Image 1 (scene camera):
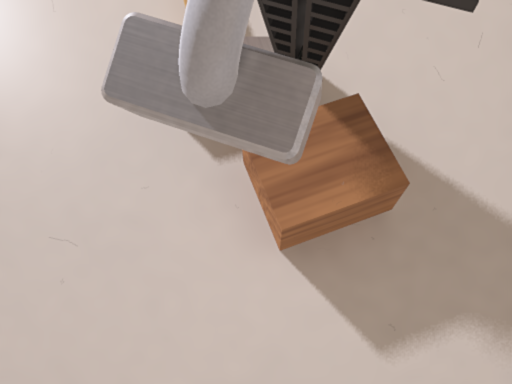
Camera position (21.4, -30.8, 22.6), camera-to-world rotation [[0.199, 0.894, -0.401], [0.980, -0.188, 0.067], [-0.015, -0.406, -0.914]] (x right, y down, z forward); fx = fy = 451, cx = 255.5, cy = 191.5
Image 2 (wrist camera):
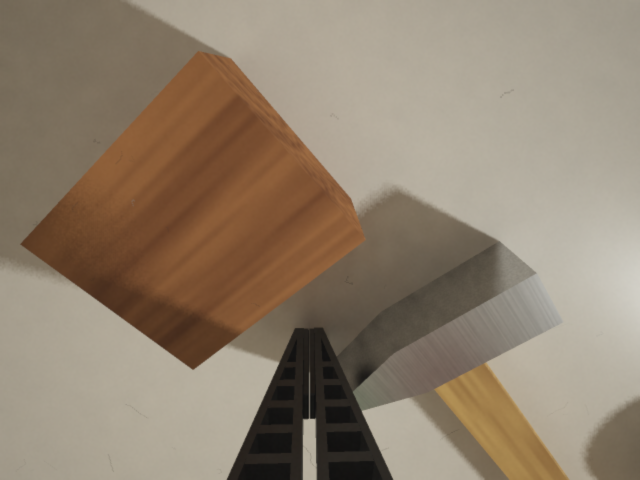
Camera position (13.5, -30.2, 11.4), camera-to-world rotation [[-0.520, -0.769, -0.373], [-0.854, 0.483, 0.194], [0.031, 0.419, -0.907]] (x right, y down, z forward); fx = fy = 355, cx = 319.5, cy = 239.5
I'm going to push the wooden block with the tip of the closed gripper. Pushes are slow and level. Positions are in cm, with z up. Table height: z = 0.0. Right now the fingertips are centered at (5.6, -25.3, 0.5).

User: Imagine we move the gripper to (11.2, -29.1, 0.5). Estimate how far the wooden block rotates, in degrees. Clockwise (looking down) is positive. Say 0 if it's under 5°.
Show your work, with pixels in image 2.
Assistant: The push goes from (309, 339) to (317, 166).
In image 2, it goes mostly up.
The center of mass is at (211, 217). Projected to the push's height, it's at (220, 204).
The push's line passes right of the center of mass.
Pushing up, right of the center of mass, turns it counterclockwise.
Answer: -33
